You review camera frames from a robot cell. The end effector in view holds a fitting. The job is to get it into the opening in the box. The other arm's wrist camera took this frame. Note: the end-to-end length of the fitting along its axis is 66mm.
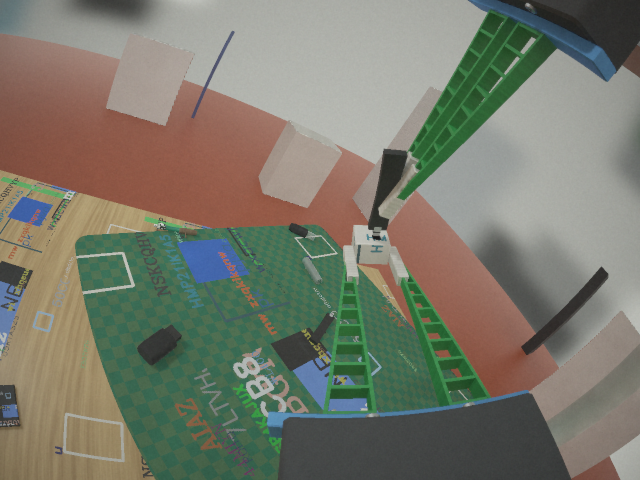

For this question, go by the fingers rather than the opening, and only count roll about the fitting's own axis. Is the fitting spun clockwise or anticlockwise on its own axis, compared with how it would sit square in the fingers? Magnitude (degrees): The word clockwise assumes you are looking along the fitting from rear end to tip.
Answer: Can't tell exactly from this view: somewhere between 31 degrees clockwise and 31 degrees anticlockwise. A closer look or another angle would help.
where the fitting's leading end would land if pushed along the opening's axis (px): (374,237)
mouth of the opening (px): (376,237)
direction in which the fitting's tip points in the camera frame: [-0.02, 0.61, 0.79]
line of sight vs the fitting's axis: 40 degrees
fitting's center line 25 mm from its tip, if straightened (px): (379,200)
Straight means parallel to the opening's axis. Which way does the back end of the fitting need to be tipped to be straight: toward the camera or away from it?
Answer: The back end needs to be tipped away from the camera.
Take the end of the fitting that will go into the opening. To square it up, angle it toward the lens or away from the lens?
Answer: Toward the lens
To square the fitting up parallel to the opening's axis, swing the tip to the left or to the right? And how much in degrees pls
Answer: right, 4 degrees
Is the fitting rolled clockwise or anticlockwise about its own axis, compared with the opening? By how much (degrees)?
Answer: Unclear from this view: somewhere between 25 degrees clockwise and 38 degrees anticlockwise. A closer look or another angle would help.
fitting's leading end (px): (375,235)
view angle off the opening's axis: 58 degrees
